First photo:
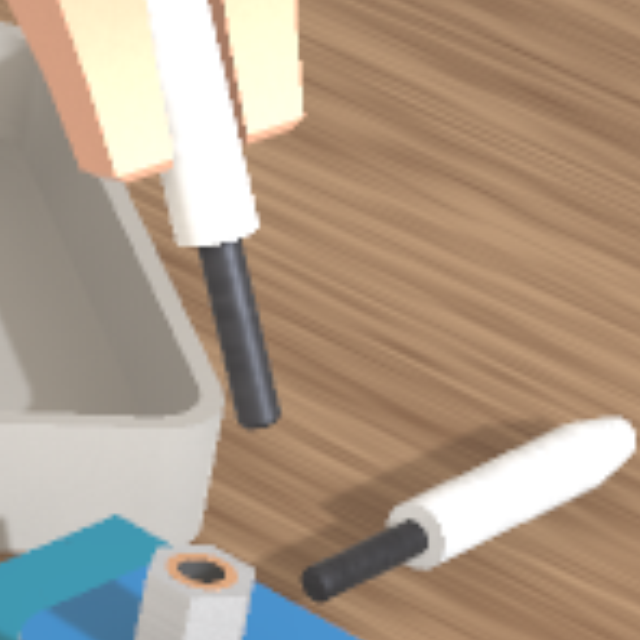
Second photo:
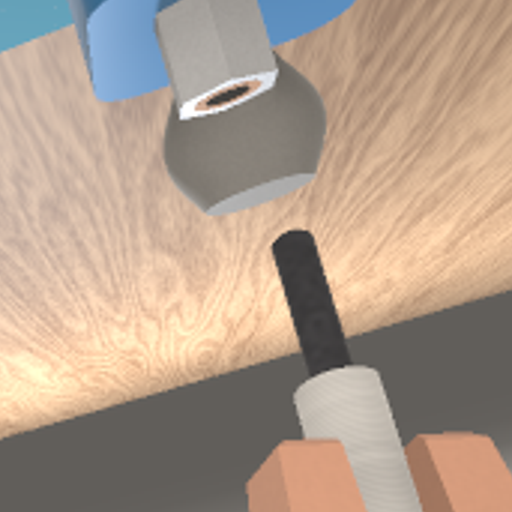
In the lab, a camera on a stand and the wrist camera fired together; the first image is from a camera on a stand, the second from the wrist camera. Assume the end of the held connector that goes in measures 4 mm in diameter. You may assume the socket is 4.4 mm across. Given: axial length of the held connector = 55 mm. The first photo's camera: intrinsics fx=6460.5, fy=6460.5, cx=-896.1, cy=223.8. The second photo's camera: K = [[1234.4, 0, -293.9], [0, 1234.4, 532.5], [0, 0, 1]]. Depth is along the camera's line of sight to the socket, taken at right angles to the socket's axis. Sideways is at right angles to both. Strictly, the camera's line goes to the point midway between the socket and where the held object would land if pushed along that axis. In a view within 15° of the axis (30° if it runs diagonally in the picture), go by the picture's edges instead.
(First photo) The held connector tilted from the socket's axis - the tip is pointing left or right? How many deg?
right, 23 degrees
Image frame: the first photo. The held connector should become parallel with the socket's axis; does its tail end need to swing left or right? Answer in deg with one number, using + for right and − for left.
+23
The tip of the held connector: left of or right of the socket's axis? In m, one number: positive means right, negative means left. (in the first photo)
+0.003
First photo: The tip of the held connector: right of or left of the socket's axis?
right
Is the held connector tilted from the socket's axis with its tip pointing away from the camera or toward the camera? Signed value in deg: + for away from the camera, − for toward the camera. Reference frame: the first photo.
-12
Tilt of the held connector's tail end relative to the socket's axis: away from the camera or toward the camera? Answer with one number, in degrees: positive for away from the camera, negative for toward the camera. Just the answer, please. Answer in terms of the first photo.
+12
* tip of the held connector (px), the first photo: (260, 424)
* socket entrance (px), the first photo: (201, 571)
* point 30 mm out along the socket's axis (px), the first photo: (256, 282)
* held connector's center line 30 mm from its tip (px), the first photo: (188, 107)
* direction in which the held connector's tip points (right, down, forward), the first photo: [0.25, 0.95, 0.18]
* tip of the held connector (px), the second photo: (290, 238)
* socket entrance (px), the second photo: (227, 95)
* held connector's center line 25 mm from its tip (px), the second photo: (355, 451)
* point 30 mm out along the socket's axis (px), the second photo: (311, 377)
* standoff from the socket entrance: 0.016 m
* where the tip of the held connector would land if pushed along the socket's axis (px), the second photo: (247, 93)
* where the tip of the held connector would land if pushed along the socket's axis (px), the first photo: (232, 573)
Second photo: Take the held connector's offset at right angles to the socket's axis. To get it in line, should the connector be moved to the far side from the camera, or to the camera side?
To the camera side, 2 mm.
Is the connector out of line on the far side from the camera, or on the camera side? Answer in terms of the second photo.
On the far side from the camera, 2 mm.
